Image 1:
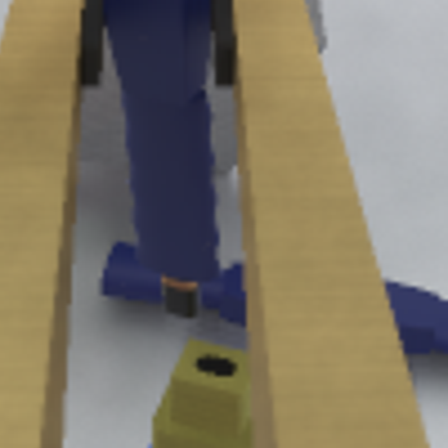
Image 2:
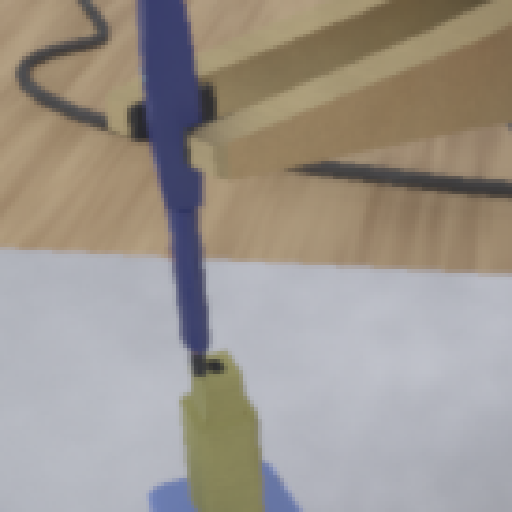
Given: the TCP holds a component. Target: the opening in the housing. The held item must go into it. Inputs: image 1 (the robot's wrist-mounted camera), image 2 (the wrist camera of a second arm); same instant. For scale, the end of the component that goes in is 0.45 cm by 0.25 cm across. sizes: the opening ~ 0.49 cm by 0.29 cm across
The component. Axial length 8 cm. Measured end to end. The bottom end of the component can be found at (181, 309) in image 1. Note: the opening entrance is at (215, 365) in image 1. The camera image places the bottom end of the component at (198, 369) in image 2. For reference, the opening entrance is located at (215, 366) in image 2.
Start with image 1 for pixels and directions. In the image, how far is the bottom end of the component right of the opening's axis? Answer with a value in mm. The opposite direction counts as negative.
-4.1
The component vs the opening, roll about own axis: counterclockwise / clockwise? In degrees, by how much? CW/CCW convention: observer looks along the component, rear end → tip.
Hard to tell from this view: probably between 36 deg clockwise and 1 deg clockwise. I'd look again from closer, or from another side.
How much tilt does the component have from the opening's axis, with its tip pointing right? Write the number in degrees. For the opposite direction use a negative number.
5
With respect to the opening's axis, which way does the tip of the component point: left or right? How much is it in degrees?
right, 5 deg
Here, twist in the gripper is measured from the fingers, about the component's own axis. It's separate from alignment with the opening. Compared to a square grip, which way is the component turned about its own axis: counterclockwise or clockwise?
clockwise
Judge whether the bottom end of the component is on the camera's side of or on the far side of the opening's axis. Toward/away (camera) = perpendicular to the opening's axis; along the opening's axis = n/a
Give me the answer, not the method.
far side
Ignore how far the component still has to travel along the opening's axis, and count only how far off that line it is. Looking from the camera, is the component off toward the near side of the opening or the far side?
Far side
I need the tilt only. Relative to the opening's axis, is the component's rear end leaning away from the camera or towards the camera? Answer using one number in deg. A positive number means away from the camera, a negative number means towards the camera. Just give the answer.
4
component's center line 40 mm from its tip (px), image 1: (158, 11)
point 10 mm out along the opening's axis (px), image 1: (218, 304)
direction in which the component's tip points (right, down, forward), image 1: [0.07, 0.91, 0.40]
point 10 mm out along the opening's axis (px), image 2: (211, 311)
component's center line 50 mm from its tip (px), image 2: (168, 73)
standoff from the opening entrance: 3.4 mm
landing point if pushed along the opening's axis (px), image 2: (200, 388)
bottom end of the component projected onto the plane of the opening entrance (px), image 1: (181, 330)
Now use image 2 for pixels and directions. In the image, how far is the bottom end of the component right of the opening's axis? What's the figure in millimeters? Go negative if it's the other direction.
-2.7
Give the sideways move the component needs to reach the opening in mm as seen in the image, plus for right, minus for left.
+2.7 mm
